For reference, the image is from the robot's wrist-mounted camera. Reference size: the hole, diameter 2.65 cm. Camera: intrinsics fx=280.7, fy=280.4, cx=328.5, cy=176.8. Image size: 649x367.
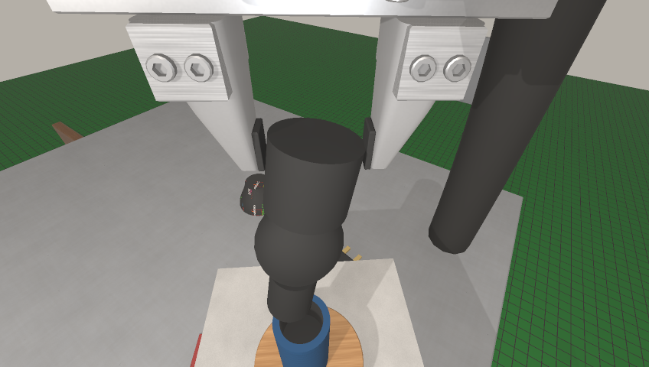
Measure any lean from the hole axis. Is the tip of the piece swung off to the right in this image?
No.
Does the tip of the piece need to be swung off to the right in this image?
Yes.
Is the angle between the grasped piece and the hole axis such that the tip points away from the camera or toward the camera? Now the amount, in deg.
Toward, 5 degrees
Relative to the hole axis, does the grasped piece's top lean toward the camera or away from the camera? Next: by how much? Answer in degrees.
Away, 5 degrees
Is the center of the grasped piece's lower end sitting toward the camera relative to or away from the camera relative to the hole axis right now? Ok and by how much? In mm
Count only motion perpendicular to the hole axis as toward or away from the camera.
Toward, 2 mm
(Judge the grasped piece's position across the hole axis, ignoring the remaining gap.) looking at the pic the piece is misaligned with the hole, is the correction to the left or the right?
to the right
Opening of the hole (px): (301, 320)
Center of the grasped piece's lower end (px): (289, 301)
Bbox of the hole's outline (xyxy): [279, 298, 323, 344]
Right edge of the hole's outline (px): (322, 315)
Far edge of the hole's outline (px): (298, 299)
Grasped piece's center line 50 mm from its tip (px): (300, 235)
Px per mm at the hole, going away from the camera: 1.7
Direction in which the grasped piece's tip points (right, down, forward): [-0.18, 0.82, 0.55]
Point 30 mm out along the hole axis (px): (298, 296)
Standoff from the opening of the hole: 30 mm
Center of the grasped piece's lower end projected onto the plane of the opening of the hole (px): (293, 324)
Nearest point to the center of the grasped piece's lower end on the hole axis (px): (298, 296)
